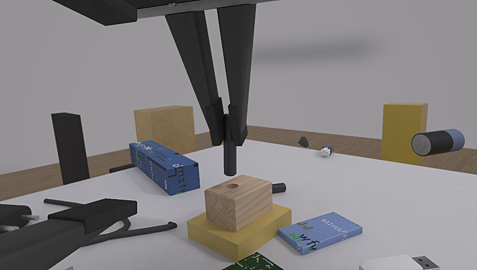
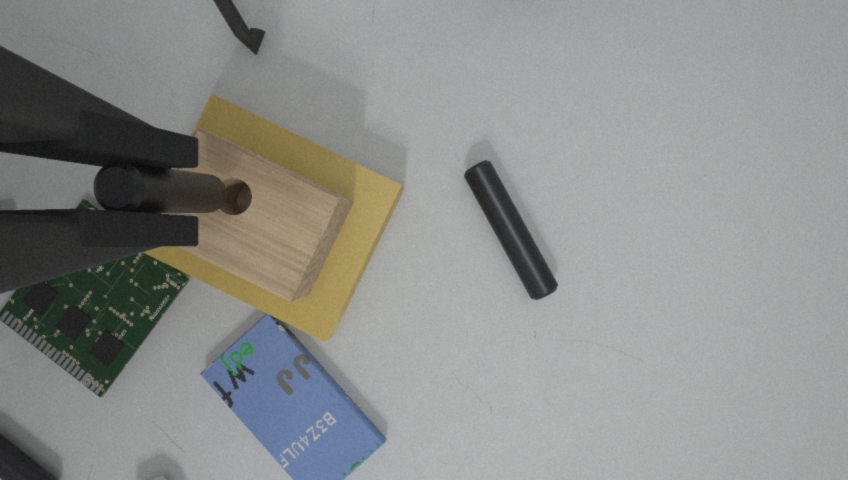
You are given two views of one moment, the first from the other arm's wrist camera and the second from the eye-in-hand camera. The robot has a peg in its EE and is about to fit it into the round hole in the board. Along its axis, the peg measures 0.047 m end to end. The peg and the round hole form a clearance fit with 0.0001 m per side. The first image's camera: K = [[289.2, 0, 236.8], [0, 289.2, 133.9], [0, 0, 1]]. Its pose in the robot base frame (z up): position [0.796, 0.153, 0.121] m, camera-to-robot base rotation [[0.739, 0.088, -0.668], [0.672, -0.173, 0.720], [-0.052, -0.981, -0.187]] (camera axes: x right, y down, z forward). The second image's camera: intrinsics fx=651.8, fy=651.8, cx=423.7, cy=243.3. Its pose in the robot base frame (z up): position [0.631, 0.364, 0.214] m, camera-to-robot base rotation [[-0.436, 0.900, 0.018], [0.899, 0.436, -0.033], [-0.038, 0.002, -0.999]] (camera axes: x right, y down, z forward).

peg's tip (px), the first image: (230, 174)
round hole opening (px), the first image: (232, 186)
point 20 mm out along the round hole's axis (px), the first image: (230, 161)
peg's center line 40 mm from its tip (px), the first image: (229, 123)
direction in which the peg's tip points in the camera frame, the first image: [0.00, 0.98, 0.20]
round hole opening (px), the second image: (233, 196)
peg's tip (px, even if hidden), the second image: (209, 193)
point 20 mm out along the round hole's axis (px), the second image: (206, 190)
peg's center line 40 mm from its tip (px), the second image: (133, 188)
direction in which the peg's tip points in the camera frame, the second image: [0.04, -0.05, 1.00]
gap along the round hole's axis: 10.3 mm
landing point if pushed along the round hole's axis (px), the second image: (223, 196)
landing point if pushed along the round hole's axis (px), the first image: (230, 187)

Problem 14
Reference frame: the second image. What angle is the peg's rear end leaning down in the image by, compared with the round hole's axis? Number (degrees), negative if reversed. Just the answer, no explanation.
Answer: 2.9

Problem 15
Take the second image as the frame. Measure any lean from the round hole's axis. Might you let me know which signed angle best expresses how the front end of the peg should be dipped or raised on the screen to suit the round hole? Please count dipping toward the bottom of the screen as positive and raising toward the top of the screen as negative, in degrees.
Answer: +2.9°

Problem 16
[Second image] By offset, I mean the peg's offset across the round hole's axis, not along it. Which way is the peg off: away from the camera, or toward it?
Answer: away
